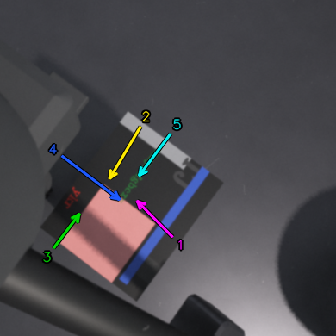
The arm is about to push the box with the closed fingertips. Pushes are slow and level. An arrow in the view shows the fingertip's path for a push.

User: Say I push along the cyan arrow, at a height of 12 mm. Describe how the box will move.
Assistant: It slides along with almost no turn.
